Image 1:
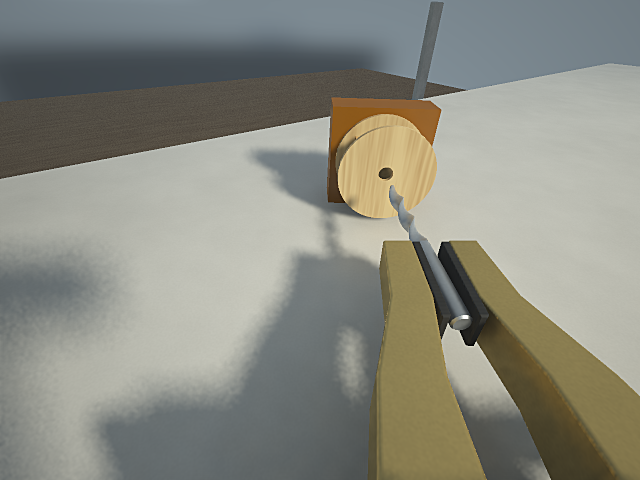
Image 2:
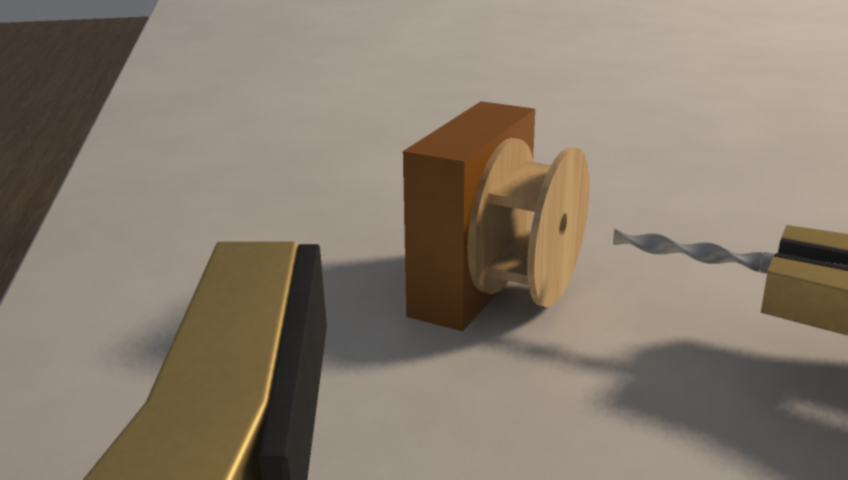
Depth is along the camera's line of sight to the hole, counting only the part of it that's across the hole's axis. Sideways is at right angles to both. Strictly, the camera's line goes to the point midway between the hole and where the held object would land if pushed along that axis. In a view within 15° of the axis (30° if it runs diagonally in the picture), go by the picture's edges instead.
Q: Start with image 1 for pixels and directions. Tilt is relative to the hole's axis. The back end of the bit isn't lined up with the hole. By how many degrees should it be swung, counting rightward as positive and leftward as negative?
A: -2.1°
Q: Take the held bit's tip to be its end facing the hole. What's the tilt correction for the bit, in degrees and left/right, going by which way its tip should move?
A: 2.1° right
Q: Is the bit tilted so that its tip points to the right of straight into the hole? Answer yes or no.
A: no
